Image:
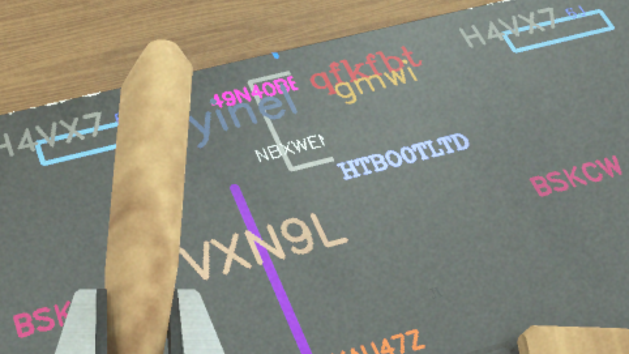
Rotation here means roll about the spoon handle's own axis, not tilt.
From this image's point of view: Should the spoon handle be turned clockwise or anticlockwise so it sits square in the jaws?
anticlockwise

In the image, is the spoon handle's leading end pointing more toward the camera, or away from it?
away

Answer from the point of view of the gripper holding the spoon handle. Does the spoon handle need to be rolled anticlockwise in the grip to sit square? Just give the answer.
yes

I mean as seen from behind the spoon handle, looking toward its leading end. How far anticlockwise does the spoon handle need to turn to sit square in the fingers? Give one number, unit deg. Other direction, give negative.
17
